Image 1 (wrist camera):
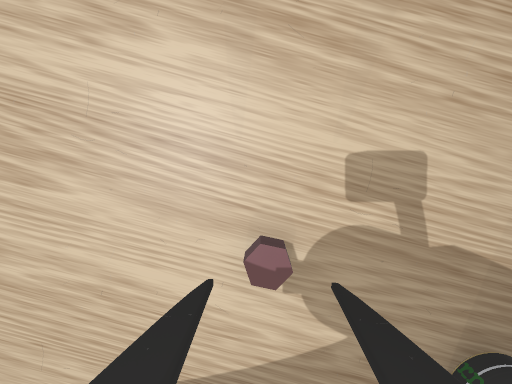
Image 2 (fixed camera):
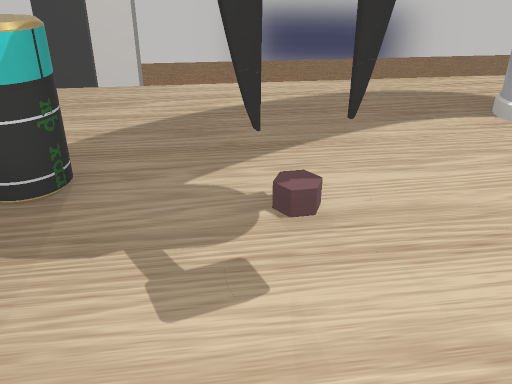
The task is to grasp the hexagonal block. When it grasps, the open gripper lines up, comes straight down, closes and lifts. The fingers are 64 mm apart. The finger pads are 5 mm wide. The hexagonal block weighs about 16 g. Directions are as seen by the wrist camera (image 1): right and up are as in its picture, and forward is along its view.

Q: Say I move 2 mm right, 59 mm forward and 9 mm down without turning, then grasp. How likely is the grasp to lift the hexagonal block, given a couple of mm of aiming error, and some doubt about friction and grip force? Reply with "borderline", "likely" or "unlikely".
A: borderline
